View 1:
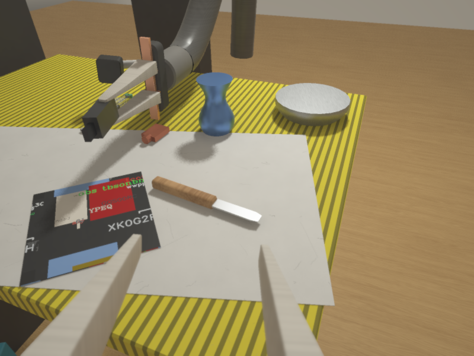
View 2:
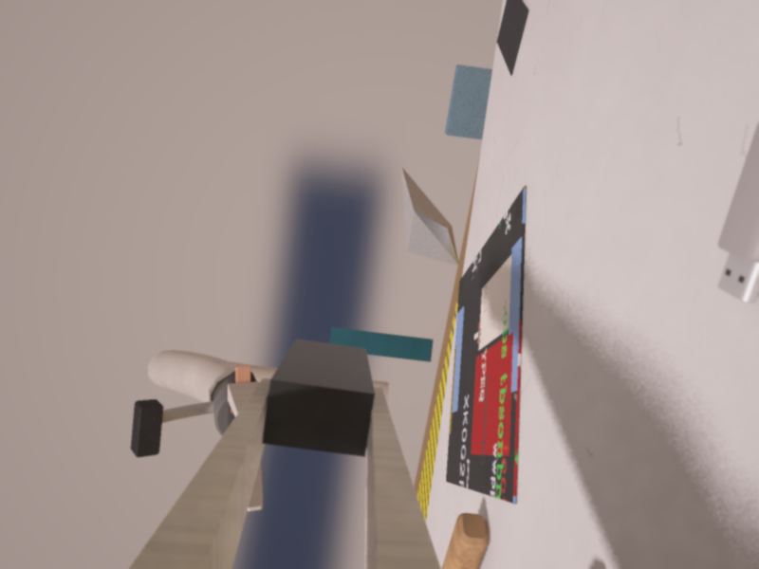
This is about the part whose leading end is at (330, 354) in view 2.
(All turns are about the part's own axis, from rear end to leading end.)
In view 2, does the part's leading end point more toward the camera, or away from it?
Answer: Away

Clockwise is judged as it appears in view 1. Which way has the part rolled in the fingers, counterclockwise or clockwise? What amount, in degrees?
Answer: Counterclockwise, 3 deg

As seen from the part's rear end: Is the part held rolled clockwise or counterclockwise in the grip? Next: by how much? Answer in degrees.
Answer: Clockwise, 3 deg
